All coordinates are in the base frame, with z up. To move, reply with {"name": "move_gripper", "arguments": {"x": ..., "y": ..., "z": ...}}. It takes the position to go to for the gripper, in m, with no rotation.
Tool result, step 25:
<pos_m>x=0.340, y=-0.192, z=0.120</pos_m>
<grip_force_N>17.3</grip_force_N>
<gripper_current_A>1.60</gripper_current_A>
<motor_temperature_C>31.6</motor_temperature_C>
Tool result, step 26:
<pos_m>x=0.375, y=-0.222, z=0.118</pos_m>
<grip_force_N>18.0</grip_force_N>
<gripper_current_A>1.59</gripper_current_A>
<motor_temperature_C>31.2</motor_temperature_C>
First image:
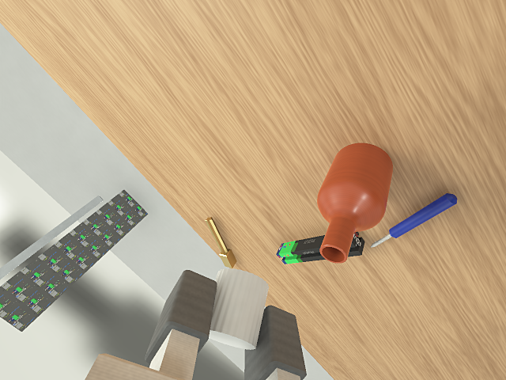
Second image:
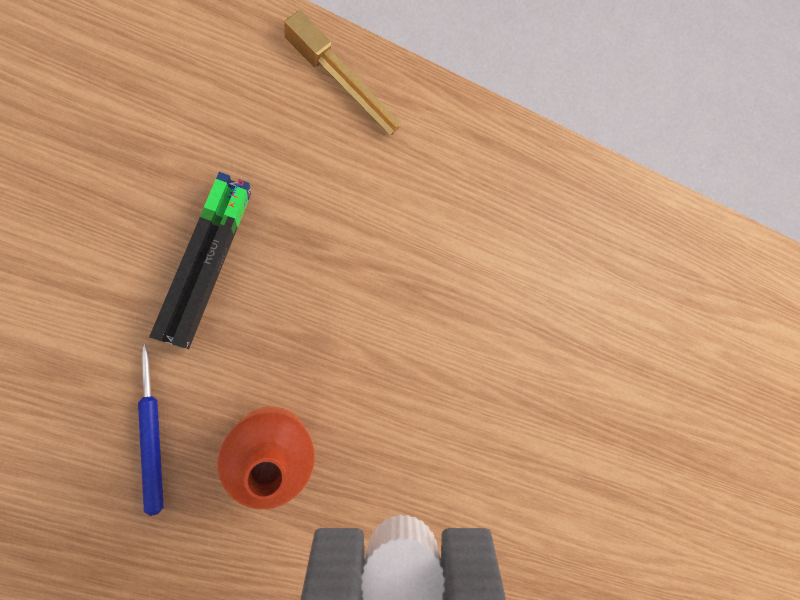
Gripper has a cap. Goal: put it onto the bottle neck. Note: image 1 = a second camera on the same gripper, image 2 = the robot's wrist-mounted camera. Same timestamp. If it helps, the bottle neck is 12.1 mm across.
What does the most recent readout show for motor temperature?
31.2 C
